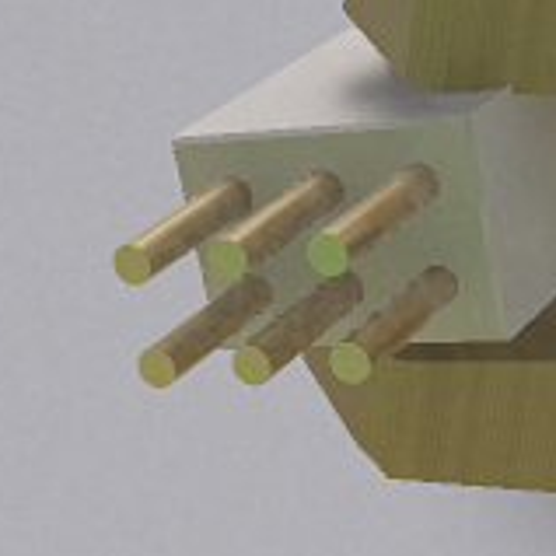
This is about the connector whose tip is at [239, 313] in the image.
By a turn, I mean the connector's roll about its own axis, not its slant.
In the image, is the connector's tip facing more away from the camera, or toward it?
Toward
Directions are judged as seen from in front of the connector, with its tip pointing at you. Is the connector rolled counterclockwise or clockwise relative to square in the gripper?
Counterclockwise
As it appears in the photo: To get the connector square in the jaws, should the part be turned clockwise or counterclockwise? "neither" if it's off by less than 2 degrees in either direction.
Clockwise
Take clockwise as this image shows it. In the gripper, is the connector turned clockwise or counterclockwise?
Counterclockwise
